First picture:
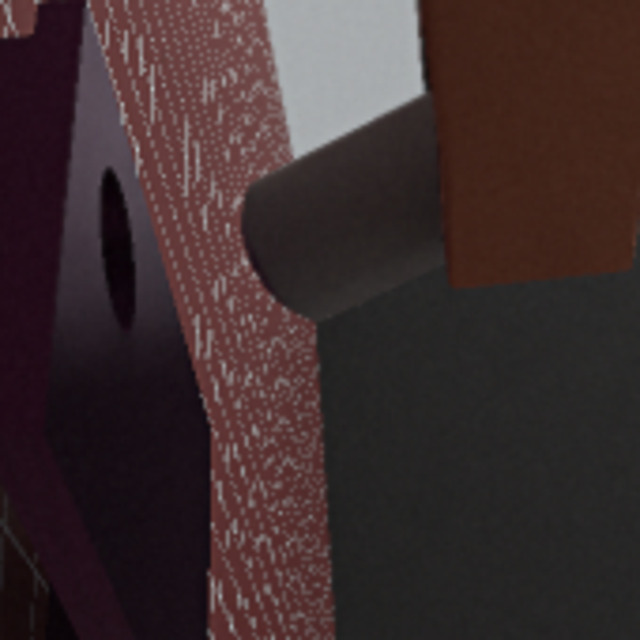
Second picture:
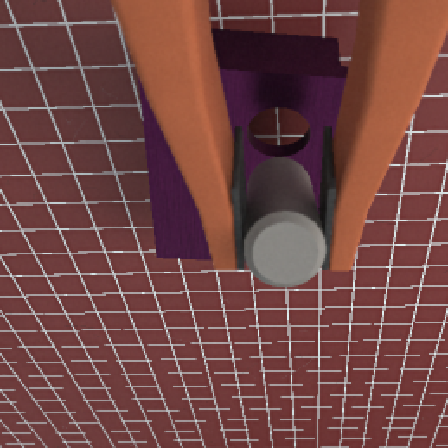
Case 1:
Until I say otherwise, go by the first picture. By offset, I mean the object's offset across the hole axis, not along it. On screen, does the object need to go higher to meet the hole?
Yes

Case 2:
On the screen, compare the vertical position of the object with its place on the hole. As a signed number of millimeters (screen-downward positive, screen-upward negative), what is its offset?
+2.8 mm

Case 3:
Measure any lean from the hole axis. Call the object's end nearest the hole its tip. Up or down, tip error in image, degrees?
Down 18.3°

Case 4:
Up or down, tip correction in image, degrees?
Up 18.3°

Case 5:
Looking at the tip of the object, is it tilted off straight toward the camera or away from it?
Away

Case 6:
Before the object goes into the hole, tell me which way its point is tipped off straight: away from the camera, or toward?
Away

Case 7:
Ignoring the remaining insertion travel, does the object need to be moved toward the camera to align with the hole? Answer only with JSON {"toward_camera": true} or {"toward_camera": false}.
{"toward_camera": true}

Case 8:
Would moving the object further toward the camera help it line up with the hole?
Yes
